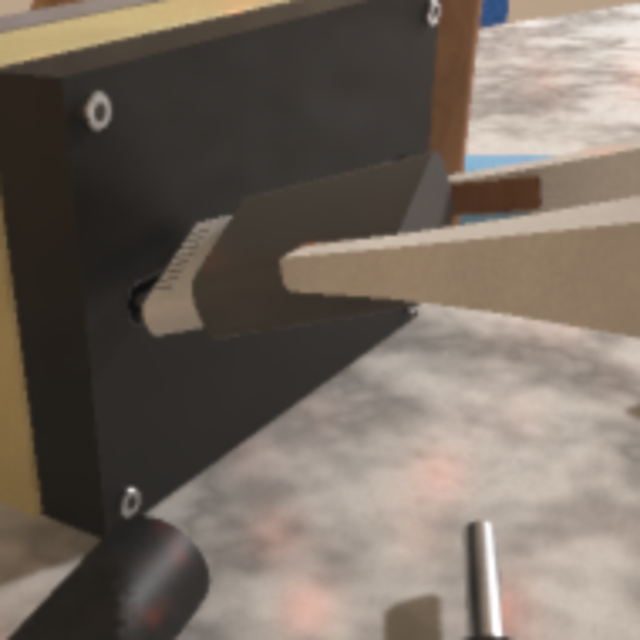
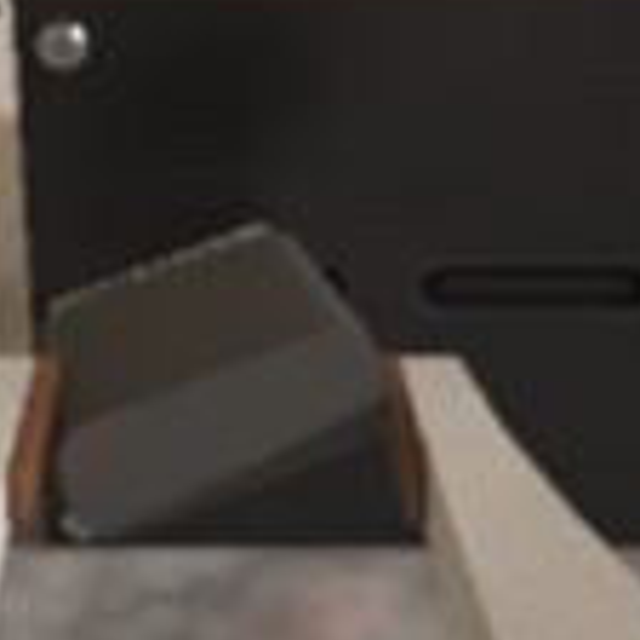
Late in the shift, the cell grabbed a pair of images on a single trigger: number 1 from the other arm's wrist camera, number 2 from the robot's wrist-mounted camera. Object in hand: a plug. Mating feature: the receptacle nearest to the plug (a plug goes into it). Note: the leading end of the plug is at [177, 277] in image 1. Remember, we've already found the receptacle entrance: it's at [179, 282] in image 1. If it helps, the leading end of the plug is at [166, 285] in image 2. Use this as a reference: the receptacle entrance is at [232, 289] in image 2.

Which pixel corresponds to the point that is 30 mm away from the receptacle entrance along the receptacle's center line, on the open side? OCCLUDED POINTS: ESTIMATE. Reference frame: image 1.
[333, 316]
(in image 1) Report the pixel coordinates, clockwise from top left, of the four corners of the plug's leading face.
[199, 217], [213, 247], [154, 341], [137, 310]
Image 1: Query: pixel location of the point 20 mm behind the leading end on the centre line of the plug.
[288, 254]
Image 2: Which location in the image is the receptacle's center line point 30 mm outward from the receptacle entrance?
[235, 467]
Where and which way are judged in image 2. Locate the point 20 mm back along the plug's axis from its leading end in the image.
[191, 346]
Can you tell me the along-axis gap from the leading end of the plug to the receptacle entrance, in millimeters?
6
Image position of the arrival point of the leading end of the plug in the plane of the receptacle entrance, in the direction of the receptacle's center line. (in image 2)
[168, 257]
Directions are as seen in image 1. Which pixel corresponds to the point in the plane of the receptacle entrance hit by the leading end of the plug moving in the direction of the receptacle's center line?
[150, 271]
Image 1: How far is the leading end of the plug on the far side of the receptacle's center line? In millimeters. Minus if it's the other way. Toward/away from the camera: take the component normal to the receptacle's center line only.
-9
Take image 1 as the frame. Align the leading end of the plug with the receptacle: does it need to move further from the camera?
Yes
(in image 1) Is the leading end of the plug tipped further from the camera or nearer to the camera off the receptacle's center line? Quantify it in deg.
1° nearer
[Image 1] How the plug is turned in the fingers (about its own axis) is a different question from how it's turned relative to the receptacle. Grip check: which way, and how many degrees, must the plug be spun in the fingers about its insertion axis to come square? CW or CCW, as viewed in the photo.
CW 18°
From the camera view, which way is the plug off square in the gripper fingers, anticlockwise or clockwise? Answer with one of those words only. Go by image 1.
anticlockwise
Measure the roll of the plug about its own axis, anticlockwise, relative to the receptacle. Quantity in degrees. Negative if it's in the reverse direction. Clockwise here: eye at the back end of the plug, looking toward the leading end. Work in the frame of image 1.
+17
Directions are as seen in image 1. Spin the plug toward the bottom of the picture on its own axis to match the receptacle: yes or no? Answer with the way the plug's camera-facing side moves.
No
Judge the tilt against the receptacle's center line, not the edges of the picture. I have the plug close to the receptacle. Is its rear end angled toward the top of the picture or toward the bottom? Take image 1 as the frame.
Top
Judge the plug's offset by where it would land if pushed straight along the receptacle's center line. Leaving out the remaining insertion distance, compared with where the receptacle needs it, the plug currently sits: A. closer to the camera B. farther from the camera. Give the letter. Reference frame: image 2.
A
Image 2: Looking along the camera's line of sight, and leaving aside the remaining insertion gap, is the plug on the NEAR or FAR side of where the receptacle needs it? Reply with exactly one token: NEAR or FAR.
NEAR
